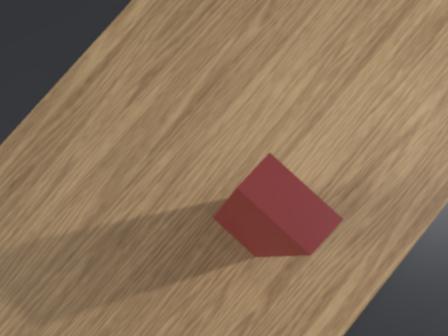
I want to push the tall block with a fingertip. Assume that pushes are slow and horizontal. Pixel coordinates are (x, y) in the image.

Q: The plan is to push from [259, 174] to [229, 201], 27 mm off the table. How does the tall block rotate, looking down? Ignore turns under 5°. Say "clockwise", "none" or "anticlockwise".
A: anticlockwise
